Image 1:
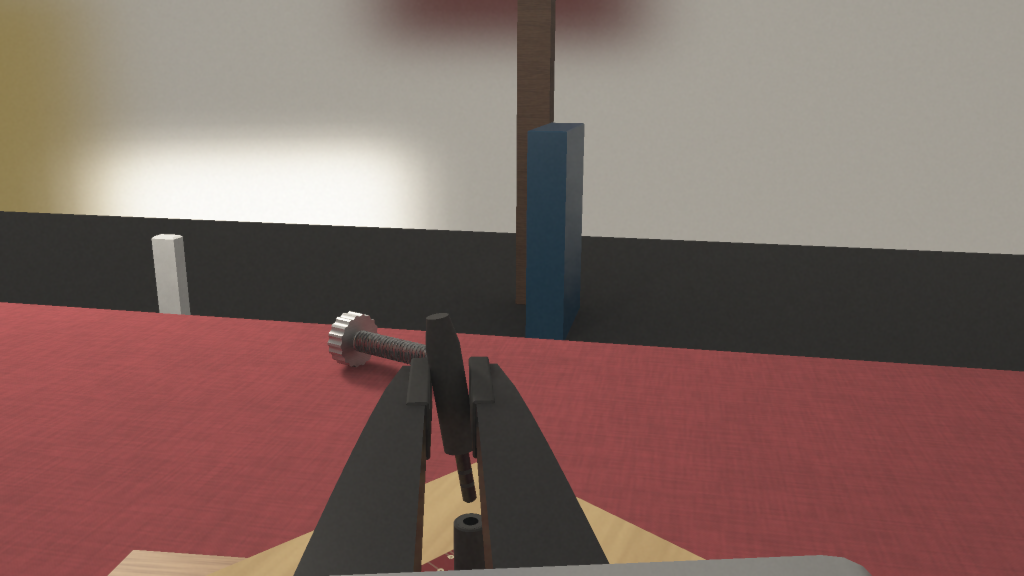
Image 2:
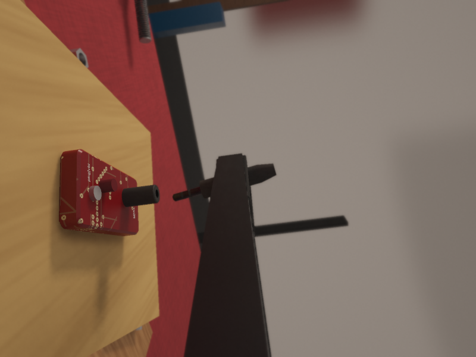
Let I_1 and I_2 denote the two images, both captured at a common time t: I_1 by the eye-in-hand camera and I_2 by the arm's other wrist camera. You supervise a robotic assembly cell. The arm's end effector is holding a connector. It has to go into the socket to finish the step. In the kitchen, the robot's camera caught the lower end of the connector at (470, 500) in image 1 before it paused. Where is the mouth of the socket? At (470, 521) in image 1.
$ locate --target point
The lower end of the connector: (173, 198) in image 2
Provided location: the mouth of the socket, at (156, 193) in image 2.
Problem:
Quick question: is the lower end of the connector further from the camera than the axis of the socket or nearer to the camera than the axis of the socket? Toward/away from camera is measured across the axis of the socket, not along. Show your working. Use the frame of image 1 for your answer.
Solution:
Image 1: leading end at (470, 500), socket at (470, 521)
Image 2: leading end at (173, 198), socket at (156, 193)
Let g be the gap along the axis, d the offset away from image 1's camera, and s the offset to the right in image 1
s ≈ -0.1 mm
In image 1 it looks 4.9 mm out along the axis: 0.86 g + 0.51 d = 4.9
In image 2 it looks 2.9 mm across the axis (down is positive): -0.59 d + 0.81 s = 2.9
Solving: g = 8.7 mm, d = -5.1 mm
Answer: Nearer
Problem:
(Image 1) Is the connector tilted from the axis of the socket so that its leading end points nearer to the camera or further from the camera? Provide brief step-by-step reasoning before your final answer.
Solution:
Leading end at (470, 500)
30 mm back along its center line: (449, 385)
If it were straight, that would be at (469, 385)
The difference has a component of 1.8 px further from the camera
At about 1.55 px/mm, that's 1.8 / 1.55 = 1.2 mm
Its tail end leans asin(1.2 / 30) = 2° that way, so its leading end points nearer to the camera
Answer: Nearer
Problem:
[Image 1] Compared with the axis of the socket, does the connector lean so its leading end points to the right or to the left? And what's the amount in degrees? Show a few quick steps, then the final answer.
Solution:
Leading end at (470, 500)
30 mm back along its center line: (449, 385)
If it were straight, that would be at (469, 385)
The difference has a component of 19.3 px to the left
At about 4.23 px/mm, that's 19.3 / 4.23 = 4.6 mm
Its tail end leans asin(4.6 / 30) = 9° that way, so its leading end points to the right
Answer: Right, 9°
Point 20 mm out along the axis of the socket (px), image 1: (470, 449)
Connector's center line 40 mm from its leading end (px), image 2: (258, 173)
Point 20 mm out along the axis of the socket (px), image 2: (198, 188)
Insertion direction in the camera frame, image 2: [-0.99, 0.13, 0.07]
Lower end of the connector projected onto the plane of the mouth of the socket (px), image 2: (154, 200)
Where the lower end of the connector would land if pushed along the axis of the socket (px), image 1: (470, 532)
